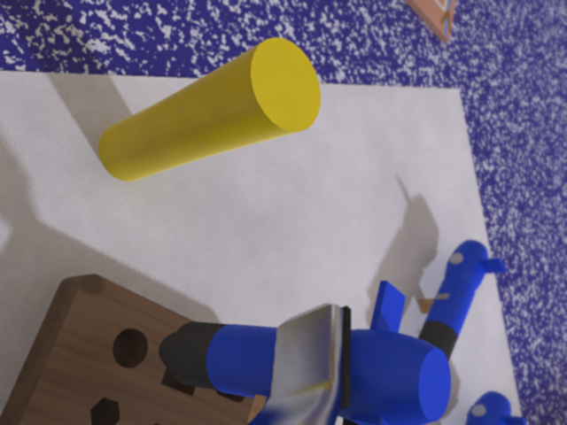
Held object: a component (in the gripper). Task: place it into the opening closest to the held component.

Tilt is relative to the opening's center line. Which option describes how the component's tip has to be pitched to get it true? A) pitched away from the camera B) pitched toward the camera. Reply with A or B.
A
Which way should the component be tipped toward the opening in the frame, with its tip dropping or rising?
dropping
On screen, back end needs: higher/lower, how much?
Higher, 3.0°
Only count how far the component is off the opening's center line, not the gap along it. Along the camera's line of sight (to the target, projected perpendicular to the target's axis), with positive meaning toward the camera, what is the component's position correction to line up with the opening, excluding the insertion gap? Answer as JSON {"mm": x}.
{"mm": 2}
